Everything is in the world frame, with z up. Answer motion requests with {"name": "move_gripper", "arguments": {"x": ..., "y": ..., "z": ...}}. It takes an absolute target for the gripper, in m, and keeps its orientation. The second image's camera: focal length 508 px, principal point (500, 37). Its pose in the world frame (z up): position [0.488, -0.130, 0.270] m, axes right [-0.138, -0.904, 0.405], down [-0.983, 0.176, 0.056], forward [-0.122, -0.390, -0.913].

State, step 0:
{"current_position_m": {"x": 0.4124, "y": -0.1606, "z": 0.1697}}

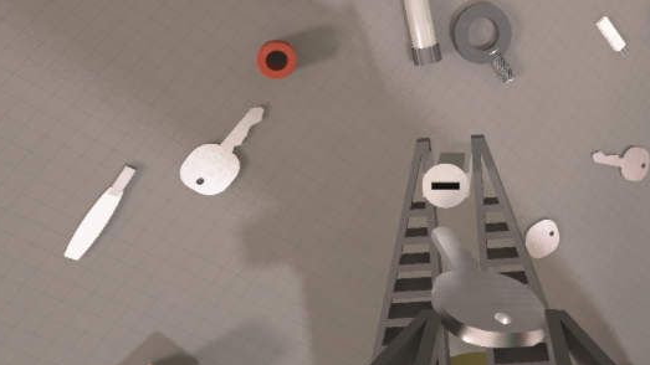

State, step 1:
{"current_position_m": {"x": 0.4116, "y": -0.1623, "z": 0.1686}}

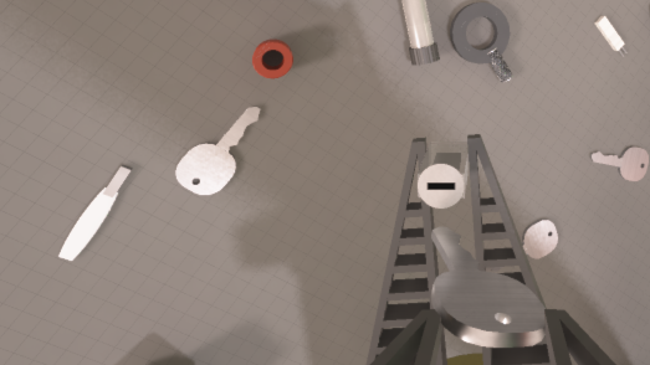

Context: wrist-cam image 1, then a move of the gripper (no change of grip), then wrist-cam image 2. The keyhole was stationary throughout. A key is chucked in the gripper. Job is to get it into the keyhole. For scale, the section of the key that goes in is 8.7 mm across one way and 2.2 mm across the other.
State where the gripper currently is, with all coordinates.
{"x": 0.4116, "y": -0.1623, "z": 0.1686}
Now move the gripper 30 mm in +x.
{"name": "move_gripper", "arguments": {"x": 0.4416, "y": -0.1623, "z": 0.1686}}
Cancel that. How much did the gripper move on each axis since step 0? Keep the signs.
{"x": -0.0008, "y": -0.0017, "z": -0.0011}
